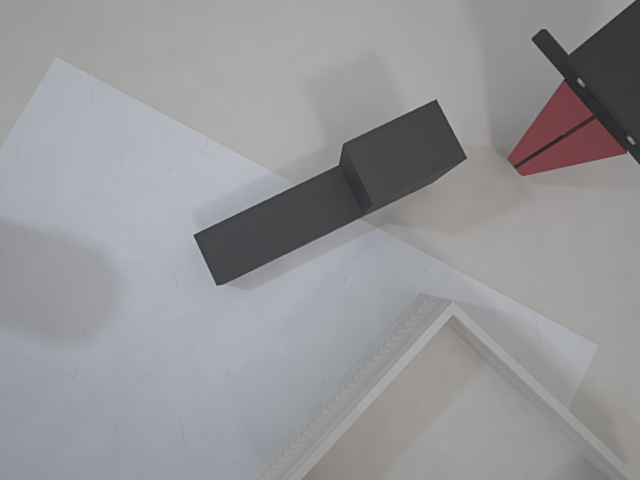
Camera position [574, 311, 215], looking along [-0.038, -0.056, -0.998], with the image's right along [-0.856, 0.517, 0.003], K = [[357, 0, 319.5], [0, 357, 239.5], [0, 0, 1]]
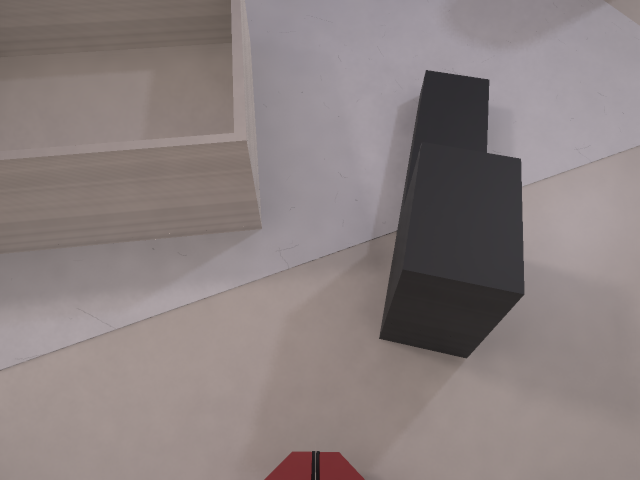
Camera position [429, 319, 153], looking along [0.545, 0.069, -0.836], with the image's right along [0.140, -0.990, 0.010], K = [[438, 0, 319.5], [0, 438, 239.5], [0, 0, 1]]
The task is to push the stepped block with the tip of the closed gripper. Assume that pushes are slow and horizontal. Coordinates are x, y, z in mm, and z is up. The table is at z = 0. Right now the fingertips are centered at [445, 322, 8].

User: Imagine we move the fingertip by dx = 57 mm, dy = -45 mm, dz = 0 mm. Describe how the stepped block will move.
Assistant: It slides, and turns counterclockwise by about 10° (seen from above).

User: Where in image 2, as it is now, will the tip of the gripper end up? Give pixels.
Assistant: [461, 307]

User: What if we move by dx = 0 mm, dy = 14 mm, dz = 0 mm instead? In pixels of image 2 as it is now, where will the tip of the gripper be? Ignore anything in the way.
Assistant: [268, 454]

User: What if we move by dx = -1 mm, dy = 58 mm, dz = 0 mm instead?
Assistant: [127, 435]
